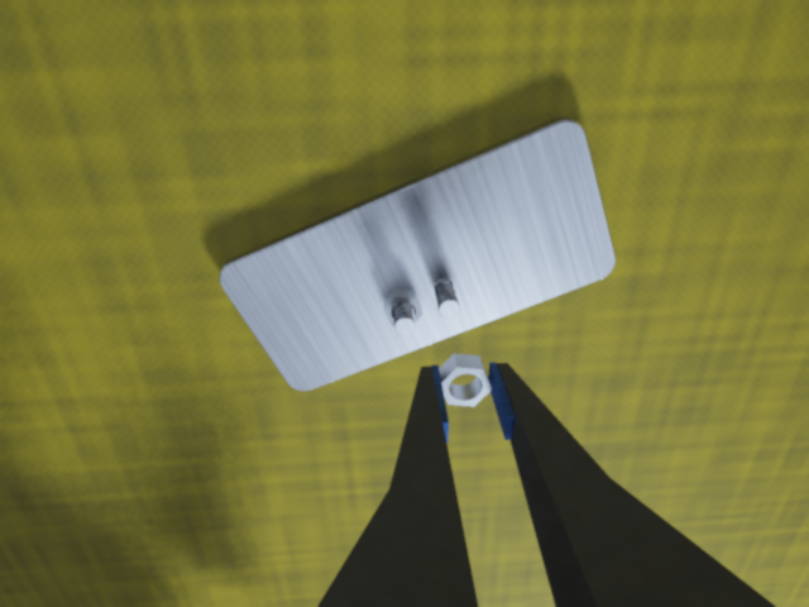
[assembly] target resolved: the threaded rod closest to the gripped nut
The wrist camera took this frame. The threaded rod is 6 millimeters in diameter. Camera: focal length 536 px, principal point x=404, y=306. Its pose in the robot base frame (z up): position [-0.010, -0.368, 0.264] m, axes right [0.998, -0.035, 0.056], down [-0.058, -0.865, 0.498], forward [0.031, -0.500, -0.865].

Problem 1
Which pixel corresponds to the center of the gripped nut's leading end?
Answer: x=462, y=372

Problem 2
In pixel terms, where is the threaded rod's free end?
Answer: x=449, y=309

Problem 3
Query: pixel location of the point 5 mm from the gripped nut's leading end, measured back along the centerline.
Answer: x=465, y=387

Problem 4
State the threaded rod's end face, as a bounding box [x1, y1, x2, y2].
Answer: [438, 300, 460, 319]

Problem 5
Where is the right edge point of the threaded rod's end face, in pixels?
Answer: x=460, y=307

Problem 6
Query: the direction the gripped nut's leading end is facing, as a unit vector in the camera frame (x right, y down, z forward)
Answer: [-0.06, -0.50, 0.87]

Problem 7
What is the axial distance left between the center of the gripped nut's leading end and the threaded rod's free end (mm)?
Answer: 31 mm

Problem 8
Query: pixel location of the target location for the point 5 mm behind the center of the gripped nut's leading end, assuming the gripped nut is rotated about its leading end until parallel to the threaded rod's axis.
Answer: x=465, y=387

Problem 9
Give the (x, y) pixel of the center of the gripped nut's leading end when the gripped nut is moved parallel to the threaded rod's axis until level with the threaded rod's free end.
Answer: x=444, y=302

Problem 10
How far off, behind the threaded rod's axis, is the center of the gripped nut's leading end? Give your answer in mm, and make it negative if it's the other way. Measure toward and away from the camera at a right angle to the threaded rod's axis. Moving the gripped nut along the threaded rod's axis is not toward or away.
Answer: -3

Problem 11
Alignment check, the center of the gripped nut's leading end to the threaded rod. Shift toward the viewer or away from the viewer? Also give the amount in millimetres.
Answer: Away, 3 mm

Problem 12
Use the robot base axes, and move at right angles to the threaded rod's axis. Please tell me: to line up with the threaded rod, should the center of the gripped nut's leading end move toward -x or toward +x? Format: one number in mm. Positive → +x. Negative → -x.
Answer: 1

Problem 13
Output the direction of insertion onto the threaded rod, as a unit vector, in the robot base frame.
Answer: [0.00, 0.00, -1.00]

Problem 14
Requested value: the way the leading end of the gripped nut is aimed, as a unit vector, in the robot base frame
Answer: [0.00, 0.00, -1.00]
